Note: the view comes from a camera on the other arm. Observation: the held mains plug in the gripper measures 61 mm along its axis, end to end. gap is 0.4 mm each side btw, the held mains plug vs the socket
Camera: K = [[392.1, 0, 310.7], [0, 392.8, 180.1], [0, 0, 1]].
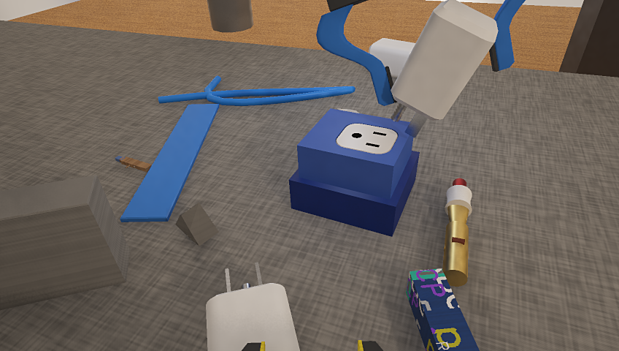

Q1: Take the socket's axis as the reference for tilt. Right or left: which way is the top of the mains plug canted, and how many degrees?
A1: Right, 21 degrees

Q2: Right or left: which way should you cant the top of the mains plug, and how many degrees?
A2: Left, 21 degrees

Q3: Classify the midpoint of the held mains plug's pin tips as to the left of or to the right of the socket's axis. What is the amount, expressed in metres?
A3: Right, 0.0190 m

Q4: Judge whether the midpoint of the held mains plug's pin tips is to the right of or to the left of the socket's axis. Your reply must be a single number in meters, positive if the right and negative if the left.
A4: 0.0190

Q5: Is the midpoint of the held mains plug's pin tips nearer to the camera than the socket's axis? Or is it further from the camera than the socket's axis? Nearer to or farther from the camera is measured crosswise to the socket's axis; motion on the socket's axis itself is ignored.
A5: Further

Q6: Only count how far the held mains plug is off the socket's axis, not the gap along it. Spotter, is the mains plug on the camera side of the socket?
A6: No

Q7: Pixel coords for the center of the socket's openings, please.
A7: [367, 137]

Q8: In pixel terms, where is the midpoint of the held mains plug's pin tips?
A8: [404, 125]

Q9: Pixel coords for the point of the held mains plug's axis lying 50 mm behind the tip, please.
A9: [456, 38]

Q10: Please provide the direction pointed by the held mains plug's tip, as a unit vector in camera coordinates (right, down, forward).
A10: [-0.32, 0.69, 0.65]

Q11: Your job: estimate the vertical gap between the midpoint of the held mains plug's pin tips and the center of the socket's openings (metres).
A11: 0.0056 m

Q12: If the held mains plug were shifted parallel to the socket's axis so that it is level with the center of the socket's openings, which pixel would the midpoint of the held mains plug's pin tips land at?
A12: [403, 134]
